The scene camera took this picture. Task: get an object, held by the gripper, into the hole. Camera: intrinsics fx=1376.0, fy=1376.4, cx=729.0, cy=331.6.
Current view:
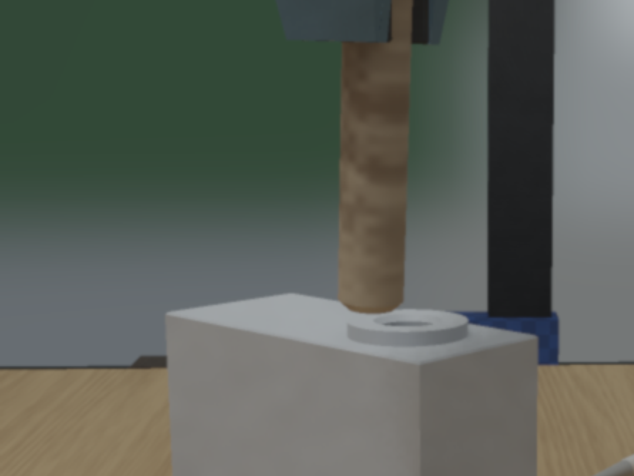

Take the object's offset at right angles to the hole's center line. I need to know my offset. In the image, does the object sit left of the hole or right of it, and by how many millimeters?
Left of it, 6.9 mm
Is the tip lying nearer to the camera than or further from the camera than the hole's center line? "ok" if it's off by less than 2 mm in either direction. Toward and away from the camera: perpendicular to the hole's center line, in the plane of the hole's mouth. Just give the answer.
Nearer
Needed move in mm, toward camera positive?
-43.0 mm
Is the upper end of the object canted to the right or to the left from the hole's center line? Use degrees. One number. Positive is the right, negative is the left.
2
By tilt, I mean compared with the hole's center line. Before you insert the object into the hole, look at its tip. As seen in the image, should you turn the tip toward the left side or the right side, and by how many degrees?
The right side, 2 degrees
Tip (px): (370, 308)
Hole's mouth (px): (407, 320)
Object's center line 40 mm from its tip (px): (375, 81)
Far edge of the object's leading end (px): (371, 303)
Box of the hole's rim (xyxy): [379, 315, 435, 325]
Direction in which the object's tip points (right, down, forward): [-0.09, 0.97, 0.25]
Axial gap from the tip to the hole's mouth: 10.4 mm
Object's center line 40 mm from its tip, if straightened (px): (367, 79)
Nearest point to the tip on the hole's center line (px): (407, 271)
